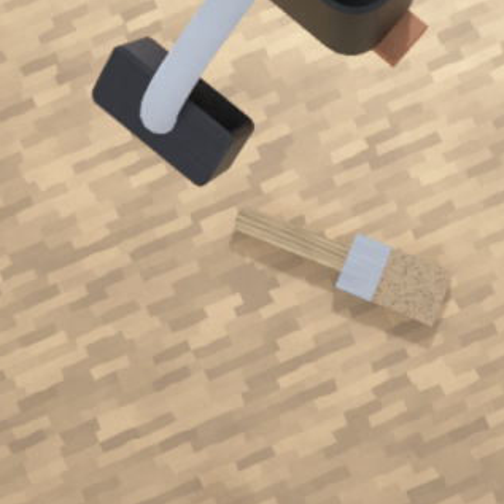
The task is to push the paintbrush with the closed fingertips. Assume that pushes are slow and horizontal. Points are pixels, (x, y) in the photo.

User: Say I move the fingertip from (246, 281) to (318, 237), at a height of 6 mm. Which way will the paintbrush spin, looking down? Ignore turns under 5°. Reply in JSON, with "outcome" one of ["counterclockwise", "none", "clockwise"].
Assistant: {"outcome": "clockwise"}
